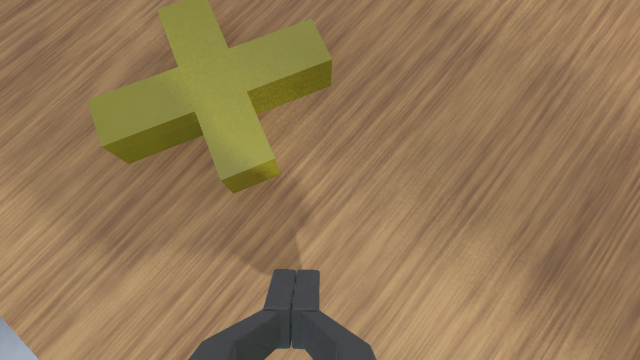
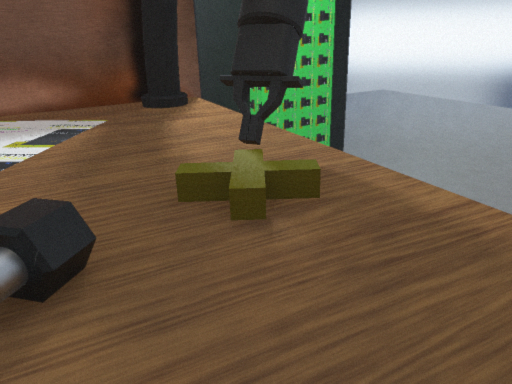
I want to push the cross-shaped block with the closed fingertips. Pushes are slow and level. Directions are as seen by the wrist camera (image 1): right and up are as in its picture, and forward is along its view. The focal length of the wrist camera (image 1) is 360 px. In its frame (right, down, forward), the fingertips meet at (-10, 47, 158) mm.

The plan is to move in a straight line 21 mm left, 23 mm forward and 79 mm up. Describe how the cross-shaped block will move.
It slides, and turns counterclockwise by about 10° (seen from above).

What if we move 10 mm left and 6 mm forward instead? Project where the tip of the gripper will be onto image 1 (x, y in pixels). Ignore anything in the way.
(275, 282)
